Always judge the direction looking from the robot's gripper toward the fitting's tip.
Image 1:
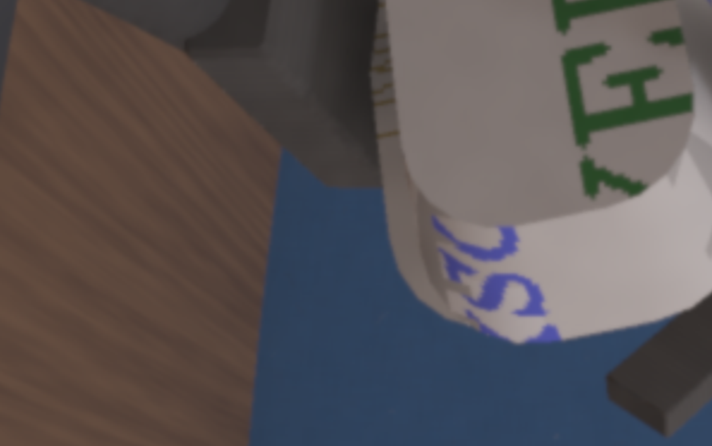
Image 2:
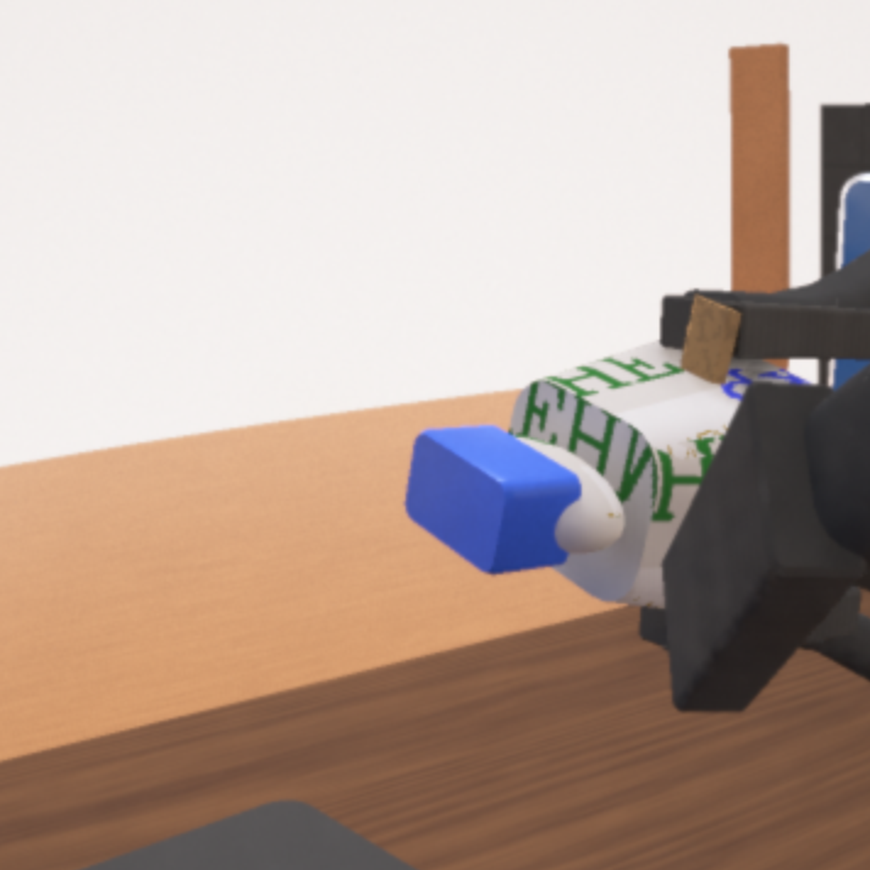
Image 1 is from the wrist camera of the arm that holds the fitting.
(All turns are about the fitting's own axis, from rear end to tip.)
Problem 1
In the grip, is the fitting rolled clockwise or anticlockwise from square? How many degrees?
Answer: anticlockwise, 12°

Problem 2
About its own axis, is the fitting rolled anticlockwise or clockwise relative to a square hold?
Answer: anticlockwise
